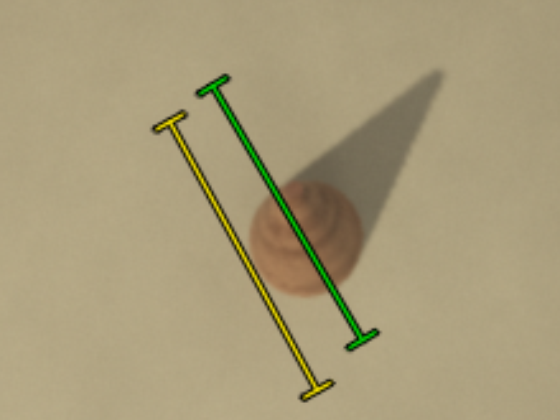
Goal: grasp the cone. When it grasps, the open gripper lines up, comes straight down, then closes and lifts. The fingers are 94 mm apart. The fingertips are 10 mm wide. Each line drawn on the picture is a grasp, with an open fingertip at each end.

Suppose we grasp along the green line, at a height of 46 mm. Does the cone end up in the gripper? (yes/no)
yes
